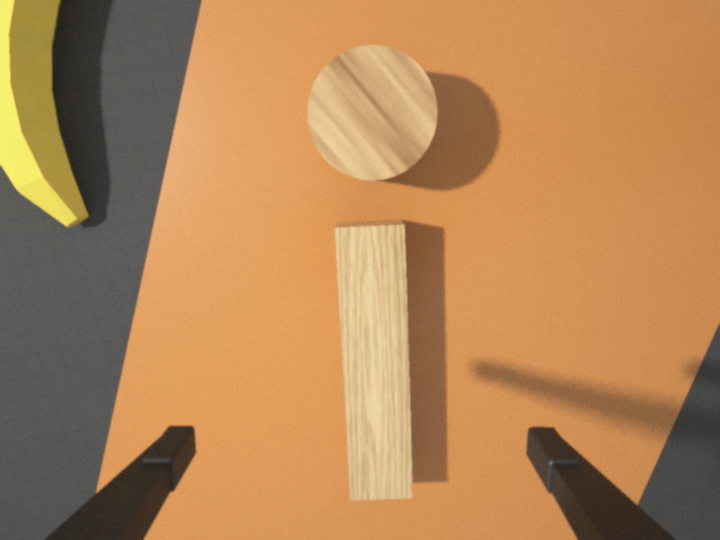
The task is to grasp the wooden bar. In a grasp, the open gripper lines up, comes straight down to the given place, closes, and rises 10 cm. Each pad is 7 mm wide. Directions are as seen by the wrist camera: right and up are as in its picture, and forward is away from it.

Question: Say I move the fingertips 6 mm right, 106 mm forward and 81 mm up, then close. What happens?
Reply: The fingers miss it, and close on air.

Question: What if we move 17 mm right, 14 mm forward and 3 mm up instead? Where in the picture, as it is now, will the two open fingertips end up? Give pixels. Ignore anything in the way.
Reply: [264, 415] and [565, 416]

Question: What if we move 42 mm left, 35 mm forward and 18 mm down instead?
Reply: [110, 458] and [377, 459]

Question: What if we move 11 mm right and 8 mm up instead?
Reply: [233, 412] and [563, 413]

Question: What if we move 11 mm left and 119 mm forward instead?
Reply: [247, 364] and [430, 364]
